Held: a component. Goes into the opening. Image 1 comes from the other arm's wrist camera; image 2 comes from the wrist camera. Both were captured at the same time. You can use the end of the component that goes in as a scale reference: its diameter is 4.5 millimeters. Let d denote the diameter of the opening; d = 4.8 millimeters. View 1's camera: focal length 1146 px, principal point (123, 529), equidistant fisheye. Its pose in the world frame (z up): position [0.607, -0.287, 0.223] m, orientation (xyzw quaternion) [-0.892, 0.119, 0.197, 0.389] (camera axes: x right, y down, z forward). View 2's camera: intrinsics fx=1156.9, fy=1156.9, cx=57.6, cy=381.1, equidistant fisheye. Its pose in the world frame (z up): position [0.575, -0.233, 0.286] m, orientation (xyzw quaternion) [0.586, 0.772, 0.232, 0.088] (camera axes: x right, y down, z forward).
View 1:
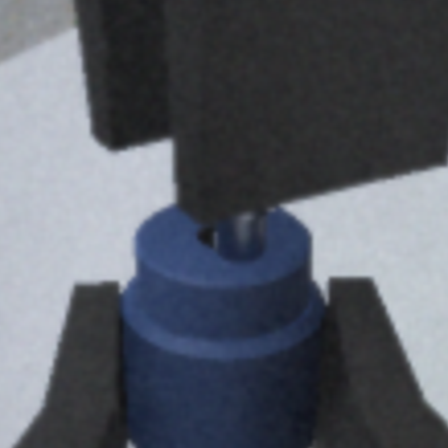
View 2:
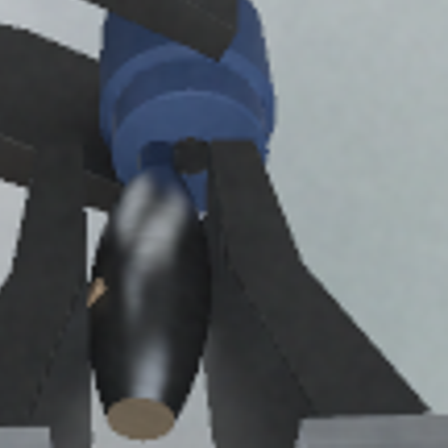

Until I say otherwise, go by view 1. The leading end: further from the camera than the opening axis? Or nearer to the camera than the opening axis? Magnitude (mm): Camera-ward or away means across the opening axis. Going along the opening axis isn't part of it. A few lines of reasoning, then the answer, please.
View 1: leading end at (239, 249), opening at (223, 235)
View 2: leading end at (159, 156), opening at (190, 156)
Let g be the gap along the axis, d the offset away from view 1's camera, and s the offset to the right in view 1
s ≈ 1.4 mm
In view 1 it looks -1.2 mm out along the axis: 0.86 g + 0.51 d = -1.2
In view 2 it looks -3.2 mm across the axis (right is positive): 0.82 d - 0.57 s = -3.2
Solving: g = 0.3 mm, d = -2.9 mm
=> nearer, 2.9 mm

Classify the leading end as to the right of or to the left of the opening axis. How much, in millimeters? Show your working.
Leading end at (239, 249), opening at (223, 235)
Gap along the axis ≈ 0.3 mm
Pushed straight in, it lands at (239, 252)
Its miss has a component of 15.8 px to the right
Scale that way ≈ 11.06 px/mm
Offset = 15.8 / 11.06 = 1.4 mm
=> right, 1.4 mm

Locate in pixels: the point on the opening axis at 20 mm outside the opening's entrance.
(224, 33)

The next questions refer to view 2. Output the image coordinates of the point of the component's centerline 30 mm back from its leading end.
(144, 373)

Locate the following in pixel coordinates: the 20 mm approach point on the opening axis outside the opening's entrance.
(198, 291)

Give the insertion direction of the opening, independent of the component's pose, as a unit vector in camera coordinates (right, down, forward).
[0.04, -0.76, 0.65]

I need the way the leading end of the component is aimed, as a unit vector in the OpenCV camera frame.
[0.11, -0.76, 0.65]

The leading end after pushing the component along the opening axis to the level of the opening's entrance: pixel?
(159, 154)

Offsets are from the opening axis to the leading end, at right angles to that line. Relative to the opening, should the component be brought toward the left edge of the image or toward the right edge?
It should be brought toward the right edge.

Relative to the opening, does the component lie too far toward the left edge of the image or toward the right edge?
It lies too far toward the left edge.
